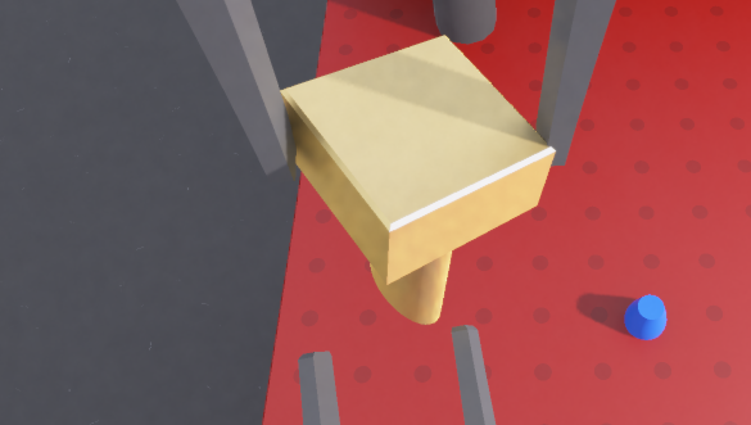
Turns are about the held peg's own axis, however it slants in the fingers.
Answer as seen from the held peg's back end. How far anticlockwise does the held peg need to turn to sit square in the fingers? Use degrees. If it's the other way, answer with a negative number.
-31

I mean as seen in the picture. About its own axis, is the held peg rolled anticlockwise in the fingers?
yes

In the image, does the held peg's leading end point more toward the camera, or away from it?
away

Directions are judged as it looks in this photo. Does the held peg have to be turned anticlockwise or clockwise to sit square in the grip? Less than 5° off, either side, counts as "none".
clockwise

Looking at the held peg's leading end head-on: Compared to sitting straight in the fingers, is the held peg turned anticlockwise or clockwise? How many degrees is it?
31° clockwise
